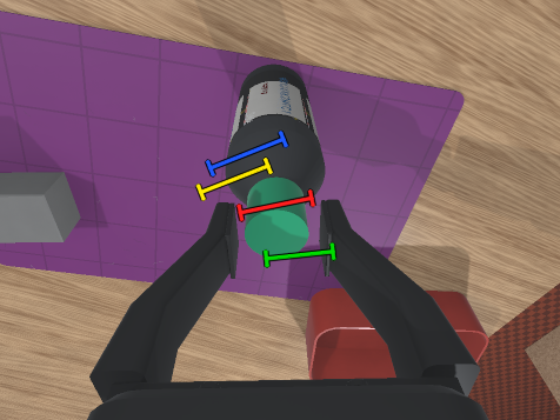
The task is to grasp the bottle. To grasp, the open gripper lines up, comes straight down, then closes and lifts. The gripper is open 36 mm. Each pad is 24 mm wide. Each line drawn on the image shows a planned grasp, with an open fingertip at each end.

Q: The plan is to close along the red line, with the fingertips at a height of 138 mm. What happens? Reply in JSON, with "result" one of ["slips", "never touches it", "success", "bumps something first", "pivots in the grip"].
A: {"result": "success"}
